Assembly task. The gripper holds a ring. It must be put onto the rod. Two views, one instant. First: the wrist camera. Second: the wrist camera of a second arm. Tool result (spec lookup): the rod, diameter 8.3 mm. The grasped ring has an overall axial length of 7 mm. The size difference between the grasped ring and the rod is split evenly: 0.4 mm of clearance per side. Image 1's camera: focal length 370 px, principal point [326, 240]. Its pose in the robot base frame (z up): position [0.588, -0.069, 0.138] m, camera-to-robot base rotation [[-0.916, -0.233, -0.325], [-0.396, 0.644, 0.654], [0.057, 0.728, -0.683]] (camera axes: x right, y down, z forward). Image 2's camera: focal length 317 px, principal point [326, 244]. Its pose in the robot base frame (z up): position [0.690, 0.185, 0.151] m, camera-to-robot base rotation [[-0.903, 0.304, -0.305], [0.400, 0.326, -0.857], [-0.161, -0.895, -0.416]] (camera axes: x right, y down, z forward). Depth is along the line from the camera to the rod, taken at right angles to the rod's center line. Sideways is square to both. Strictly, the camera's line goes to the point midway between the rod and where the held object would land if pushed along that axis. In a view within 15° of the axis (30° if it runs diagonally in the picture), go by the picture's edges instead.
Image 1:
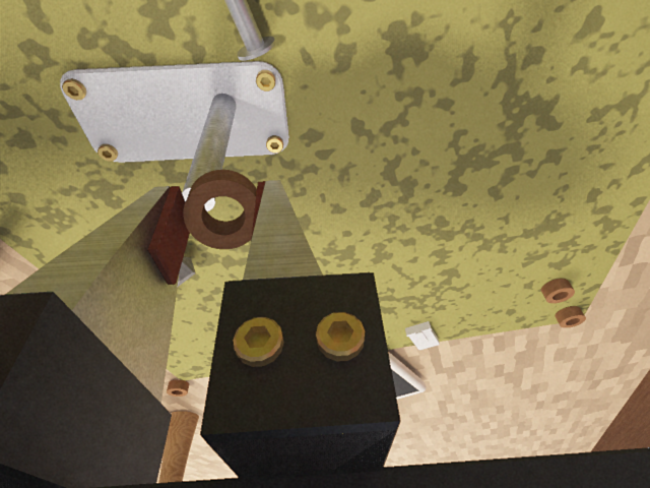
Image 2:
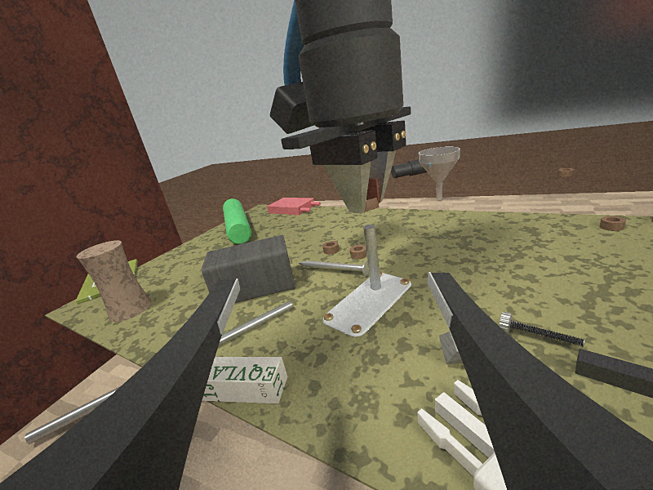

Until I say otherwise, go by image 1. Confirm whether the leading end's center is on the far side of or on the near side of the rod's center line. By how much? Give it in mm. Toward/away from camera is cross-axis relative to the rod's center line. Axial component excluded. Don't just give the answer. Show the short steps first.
Image 1: leading end at [225, 203], rod at [198, 200]
Image 2: leading end at [368, 210], rod at [369, 226]
Let g be the gap along the axis, d the offset away from image 1's camera, and s the offset to the right in image 1
s ≈ 6.2 mm
In image 1 it looks -1.0 mm out along the axis: 0.68 g + 0.73 d - 0.03 s = -1.0
In image 2 it looks 11.8 mm out along the axis: 0.92 g - 0.33 d + 0.19 s = 11.8
Solving: g = 8.4 mm, d = -8.9 mm
Final answer: 8.9 mm to the near side
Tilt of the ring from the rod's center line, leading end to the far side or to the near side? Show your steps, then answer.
If it were straight, the ring would be seen about 42° from end-on
It's seen about 22° from end-on
Its tail end leans 42 - 22 = 20° to the near side, so its leading end points to the far side
Final answer: far side
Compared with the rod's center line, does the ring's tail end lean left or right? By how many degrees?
1° right
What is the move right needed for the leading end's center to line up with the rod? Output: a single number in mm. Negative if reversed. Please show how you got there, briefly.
Leading end at [225, 203], rod at [198, 200]
Gap along the axis ≈ 8.4 mm
Pushed straight on, it lands at [229, 180]
Its miss has a component of 26.1 px right
Scale that way ≈ 4.19 px/mm
Offset = 26.1 / 4.19 = 6.2 mm
Final answer: -6.2
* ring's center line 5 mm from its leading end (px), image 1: [224, 211]
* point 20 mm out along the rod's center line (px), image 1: [181, 259]
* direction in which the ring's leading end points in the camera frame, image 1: [-0.20, -0.47, 0.86]
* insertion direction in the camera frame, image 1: [-0.06, -0.73, 0.68]
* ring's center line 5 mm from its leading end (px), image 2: [366, 203]
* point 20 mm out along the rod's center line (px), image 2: [365, 199]
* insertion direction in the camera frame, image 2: [0.16, 0.90, 0.42]
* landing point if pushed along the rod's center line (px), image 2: [369, 221]
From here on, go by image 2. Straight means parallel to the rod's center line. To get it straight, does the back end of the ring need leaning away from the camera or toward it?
Toward the camera
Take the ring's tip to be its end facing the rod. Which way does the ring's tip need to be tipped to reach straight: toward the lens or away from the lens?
Away from the lens, by 18°.
